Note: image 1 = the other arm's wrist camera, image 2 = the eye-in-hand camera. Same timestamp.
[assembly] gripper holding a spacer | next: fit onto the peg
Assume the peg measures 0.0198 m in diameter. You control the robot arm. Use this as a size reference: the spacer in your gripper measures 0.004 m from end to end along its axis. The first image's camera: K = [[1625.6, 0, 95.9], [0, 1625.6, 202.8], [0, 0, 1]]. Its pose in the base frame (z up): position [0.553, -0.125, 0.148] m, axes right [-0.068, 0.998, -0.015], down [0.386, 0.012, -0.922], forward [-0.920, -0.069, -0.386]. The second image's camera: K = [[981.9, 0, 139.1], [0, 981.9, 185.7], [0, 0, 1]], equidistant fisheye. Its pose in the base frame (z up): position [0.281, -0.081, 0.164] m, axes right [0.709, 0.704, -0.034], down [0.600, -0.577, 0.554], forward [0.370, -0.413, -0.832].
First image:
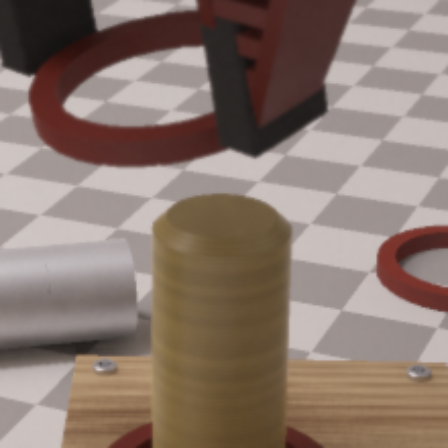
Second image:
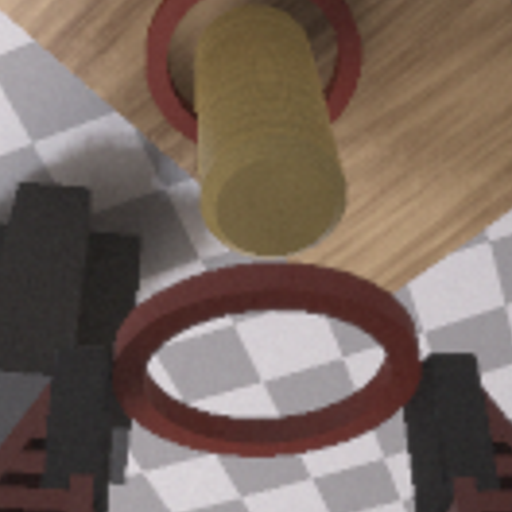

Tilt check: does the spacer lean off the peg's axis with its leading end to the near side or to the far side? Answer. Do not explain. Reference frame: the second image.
near side

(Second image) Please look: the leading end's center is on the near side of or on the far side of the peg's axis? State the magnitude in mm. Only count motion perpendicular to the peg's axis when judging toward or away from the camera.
8.1 mm to the far side

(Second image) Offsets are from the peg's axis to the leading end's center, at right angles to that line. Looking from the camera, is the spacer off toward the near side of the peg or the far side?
Far side

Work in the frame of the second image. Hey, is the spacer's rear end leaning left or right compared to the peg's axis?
left

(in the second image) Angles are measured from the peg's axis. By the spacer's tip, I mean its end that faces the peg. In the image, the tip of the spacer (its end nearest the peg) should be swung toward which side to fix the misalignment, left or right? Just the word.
left
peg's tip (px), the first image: (222, 215)
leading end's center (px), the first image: (169, 97)
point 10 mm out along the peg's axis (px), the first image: (223, 148)
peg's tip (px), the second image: (275, 209)
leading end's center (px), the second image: (266, 356)
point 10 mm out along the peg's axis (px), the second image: (281, 255)
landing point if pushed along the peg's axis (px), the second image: (256, 260)
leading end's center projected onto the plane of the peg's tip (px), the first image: (168, 227)

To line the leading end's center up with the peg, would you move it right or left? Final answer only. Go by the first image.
right

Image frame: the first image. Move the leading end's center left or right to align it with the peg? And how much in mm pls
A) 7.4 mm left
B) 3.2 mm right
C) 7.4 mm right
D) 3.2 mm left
C

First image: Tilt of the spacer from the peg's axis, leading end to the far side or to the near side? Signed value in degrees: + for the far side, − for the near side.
9
